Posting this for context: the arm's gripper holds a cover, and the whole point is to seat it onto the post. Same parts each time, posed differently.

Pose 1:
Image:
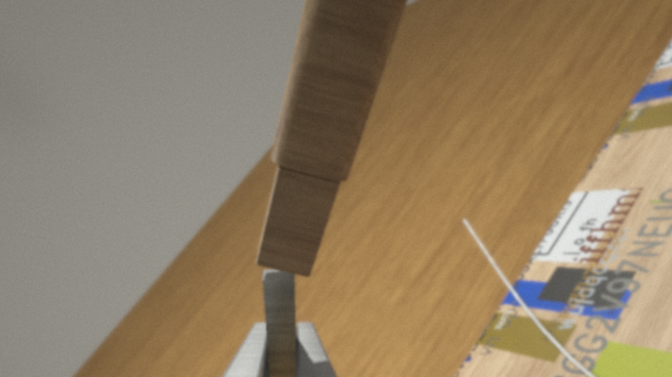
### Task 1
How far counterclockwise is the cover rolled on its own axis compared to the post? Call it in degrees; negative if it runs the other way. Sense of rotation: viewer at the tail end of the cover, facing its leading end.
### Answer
-1.0

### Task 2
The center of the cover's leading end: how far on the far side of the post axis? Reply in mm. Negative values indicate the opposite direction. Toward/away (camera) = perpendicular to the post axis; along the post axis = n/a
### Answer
0

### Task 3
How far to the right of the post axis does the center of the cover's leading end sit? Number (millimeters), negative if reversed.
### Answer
1

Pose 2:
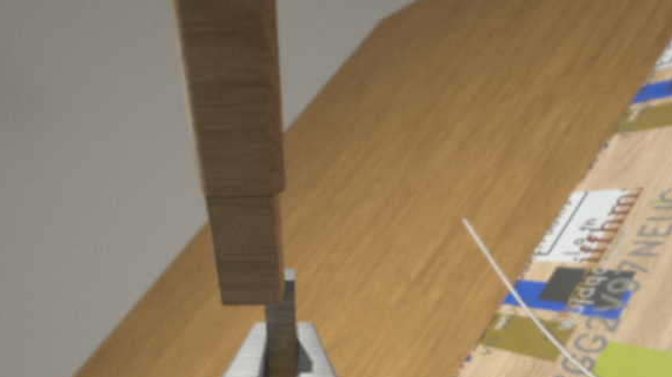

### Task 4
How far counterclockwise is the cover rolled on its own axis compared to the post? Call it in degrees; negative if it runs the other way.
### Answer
-2.9

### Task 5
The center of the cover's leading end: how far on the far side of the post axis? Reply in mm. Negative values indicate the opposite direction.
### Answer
-10

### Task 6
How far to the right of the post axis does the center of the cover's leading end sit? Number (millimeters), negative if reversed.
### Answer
-5

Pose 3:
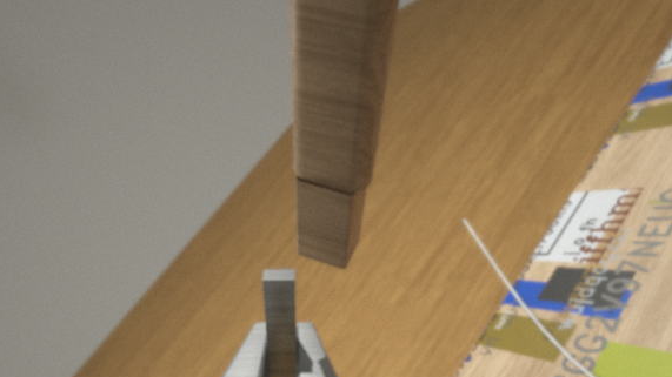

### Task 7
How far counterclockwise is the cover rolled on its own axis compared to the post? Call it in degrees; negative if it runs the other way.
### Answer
-23.9

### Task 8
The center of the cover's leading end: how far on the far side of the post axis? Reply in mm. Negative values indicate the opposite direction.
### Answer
6

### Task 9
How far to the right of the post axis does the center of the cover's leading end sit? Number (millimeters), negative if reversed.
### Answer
11
